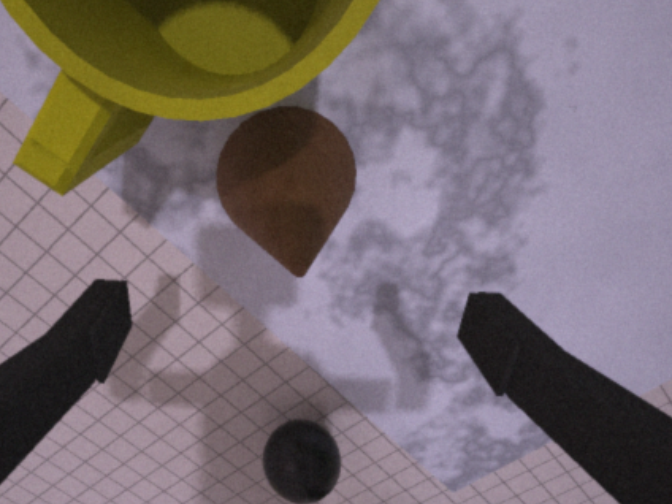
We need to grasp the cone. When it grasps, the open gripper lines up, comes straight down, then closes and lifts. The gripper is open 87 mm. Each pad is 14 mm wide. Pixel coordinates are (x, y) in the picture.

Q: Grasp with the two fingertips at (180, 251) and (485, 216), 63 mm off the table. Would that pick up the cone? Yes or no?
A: Yes
